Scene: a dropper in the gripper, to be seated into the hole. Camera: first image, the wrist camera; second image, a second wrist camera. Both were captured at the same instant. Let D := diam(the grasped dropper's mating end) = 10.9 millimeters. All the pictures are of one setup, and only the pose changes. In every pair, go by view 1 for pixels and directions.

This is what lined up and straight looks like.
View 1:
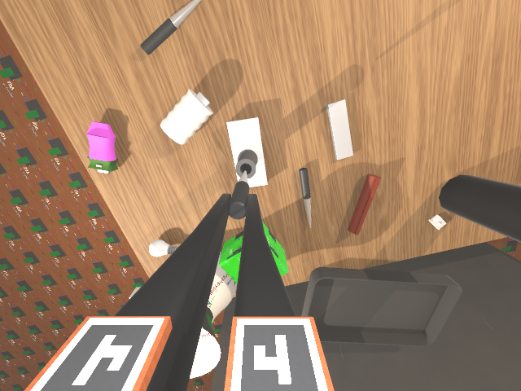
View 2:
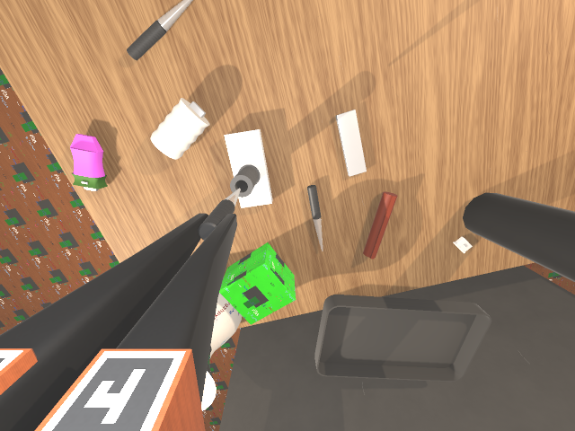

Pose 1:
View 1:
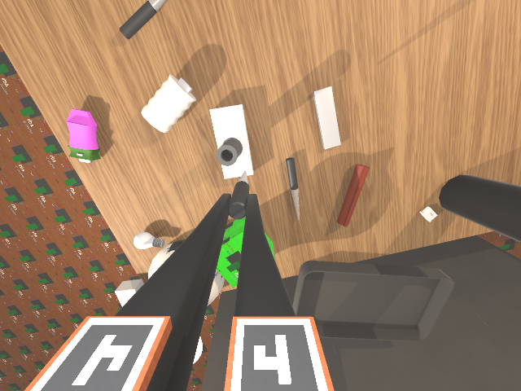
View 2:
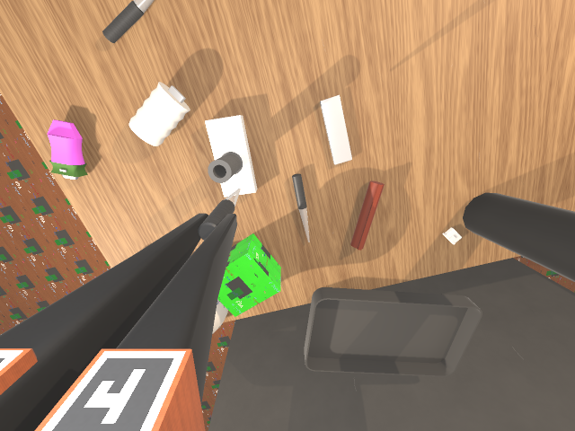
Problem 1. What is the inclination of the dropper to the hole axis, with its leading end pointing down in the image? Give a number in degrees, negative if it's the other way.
0.0
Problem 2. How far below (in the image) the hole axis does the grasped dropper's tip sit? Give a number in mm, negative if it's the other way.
+15
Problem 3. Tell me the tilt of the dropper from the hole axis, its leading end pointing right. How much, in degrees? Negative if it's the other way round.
0.0
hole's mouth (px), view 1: (226, 155)
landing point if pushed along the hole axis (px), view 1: (245, 169)

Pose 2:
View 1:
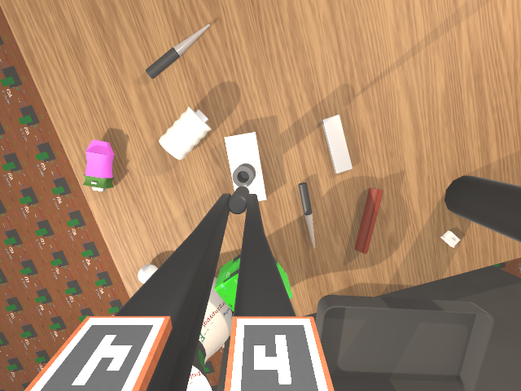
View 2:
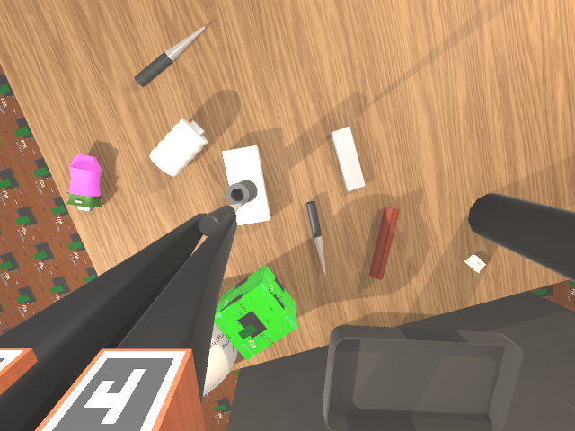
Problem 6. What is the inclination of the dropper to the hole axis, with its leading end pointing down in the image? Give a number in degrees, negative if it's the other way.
0.0
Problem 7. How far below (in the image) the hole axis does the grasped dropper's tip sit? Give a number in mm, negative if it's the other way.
+9
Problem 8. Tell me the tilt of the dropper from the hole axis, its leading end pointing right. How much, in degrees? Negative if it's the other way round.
+0.1
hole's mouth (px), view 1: (243, 177)
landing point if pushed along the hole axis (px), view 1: (245, 185)

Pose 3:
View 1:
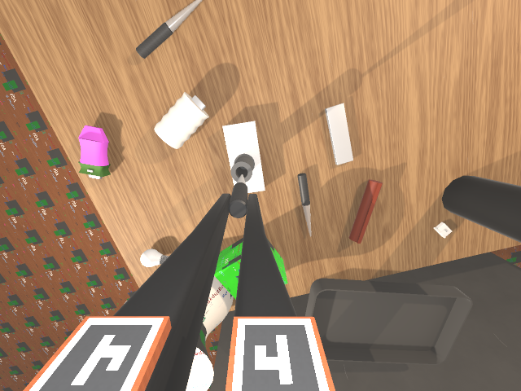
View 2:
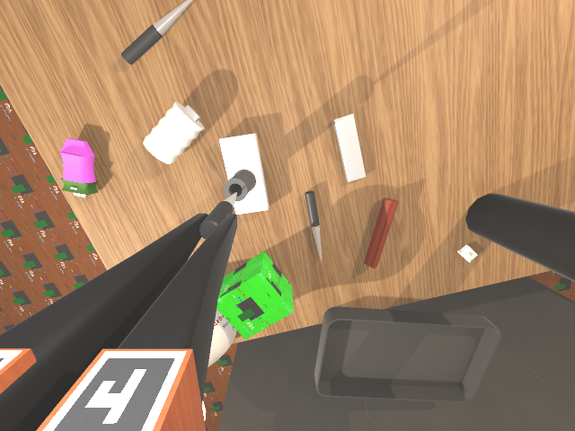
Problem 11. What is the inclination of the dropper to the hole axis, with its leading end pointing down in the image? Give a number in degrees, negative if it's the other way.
-0.2
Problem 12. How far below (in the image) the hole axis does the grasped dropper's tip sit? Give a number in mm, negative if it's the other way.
+3
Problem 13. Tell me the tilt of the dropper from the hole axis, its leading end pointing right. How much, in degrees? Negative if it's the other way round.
-2.3
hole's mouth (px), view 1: (241, 172)
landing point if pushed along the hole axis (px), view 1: (242, 175)

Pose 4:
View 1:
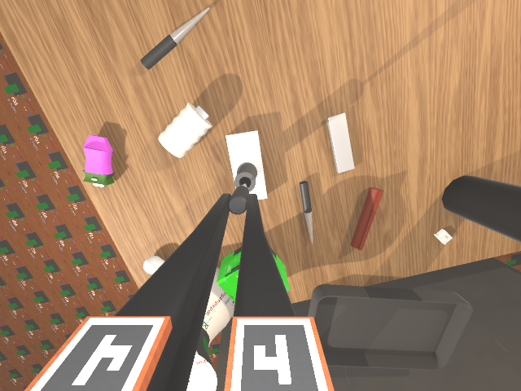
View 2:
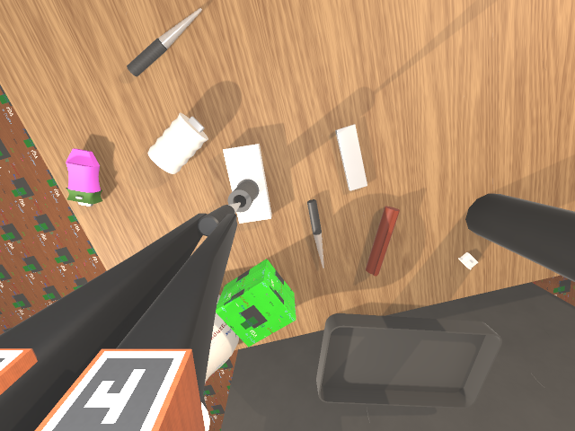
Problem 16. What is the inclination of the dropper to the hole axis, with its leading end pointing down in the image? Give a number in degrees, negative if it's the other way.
+6.8
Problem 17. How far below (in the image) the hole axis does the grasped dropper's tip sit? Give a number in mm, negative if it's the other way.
+2
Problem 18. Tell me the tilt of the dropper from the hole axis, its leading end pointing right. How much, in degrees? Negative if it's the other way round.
-0.3
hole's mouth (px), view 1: (245, 182)
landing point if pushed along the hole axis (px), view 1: (245, 184)
